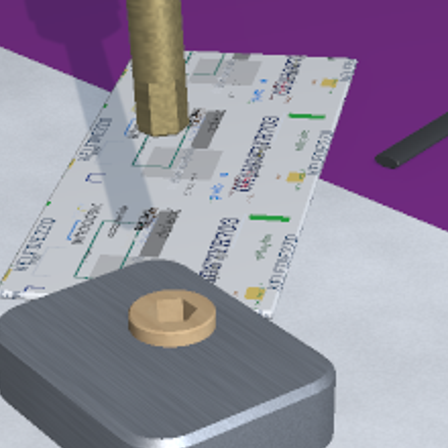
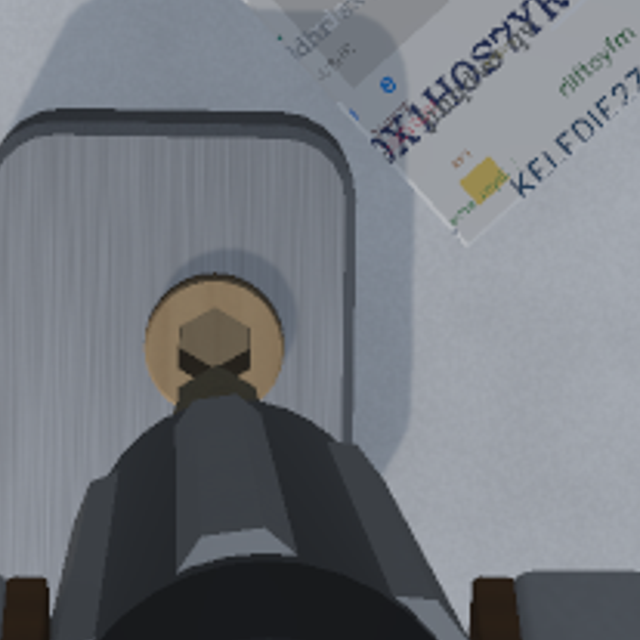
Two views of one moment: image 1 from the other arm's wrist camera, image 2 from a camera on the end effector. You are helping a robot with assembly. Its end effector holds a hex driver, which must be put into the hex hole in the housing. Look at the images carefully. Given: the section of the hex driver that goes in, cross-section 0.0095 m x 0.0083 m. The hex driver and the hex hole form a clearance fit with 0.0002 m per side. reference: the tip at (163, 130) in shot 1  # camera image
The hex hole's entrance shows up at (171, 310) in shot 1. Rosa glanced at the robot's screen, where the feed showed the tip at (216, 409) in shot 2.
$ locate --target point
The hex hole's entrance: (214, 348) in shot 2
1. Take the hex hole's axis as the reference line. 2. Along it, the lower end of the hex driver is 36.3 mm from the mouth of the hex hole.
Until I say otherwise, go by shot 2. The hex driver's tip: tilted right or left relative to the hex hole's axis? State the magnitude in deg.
Left, 1°
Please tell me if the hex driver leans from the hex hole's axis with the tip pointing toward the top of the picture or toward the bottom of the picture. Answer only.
Down
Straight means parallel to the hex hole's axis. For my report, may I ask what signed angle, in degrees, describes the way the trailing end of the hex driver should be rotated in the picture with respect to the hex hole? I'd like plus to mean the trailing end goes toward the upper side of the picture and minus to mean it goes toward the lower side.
-6°
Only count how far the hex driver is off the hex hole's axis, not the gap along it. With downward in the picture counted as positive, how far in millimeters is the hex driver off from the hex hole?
-1.5 mm
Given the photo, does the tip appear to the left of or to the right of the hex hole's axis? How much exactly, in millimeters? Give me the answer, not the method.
Right, 0.5 mm
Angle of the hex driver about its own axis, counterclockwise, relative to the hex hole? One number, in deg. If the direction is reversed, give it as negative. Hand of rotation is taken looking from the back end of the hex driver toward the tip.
1
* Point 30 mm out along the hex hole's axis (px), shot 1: (167, 165)
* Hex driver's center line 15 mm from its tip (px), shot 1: (157, 46)
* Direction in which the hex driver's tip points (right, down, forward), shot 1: [0.09, 0.83, 0.54]
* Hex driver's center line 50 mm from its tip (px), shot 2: (226, 485)
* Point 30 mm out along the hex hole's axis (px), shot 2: (212, 409)
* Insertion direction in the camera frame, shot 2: [0.01, 0.01, 1.00]
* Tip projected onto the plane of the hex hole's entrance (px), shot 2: (217, 335)
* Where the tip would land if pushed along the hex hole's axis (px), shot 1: (169, 306)
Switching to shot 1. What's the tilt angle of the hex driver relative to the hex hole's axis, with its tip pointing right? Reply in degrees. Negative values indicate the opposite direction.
3
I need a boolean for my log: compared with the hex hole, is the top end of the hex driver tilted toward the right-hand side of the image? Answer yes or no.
no
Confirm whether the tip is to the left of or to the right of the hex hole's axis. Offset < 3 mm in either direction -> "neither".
neither
